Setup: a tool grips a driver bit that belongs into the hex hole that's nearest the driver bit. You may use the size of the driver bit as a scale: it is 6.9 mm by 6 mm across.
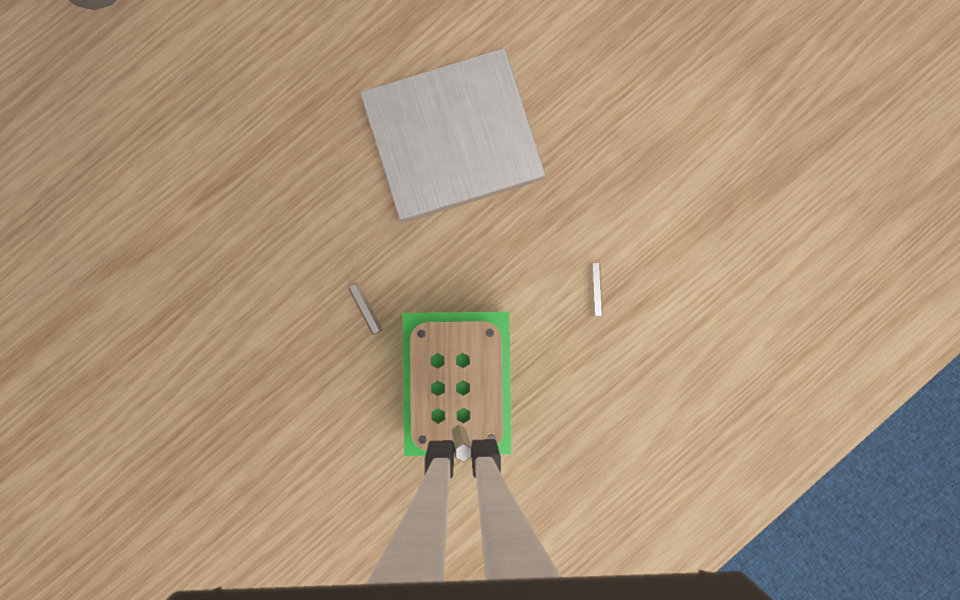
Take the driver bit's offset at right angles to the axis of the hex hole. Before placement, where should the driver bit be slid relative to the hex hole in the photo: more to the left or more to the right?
It should be slid more to the right.
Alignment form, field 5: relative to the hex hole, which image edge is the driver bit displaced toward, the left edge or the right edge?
Left edge
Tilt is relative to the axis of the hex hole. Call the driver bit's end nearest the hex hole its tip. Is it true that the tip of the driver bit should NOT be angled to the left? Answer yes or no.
yes
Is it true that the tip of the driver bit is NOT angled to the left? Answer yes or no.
no
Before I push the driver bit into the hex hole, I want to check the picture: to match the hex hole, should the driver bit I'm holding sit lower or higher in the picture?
higher
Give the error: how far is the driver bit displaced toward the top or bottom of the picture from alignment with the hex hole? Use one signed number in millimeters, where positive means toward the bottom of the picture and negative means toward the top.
+1.0 mm
